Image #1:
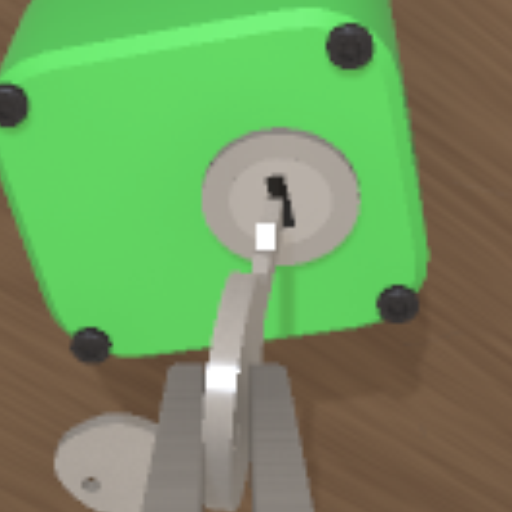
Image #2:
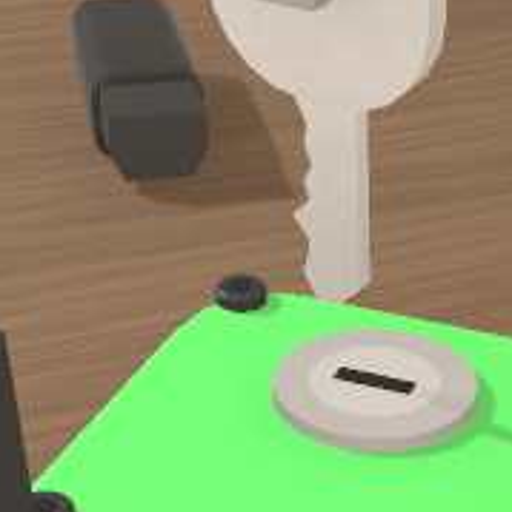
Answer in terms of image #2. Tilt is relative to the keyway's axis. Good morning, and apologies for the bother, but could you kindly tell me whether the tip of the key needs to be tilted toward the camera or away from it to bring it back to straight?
Toward
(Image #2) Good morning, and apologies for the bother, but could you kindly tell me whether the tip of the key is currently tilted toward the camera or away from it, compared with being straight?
Away
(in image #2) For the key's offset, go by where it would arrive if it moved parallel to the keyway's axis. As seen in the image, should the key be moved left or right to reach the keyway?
Right
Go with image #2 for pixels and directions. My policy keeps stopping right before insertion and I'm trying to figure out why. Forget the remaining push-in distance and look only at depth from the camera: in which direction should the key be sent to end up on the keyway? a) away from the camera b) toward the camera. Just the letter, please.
b
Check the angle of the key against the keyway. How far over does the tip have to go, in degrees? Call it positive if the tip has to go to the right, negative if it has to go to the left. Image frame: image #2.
-2°
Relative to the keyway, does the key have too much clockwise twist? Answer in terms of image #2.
Yes.
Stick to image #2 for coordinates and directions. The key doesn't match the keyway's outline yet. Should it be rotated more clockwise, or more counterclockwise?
It should be rotated more counterclockwise.
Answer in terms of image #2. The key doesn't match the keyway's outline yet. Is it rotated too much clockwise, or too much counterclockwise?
It's rotated too much clockwise.
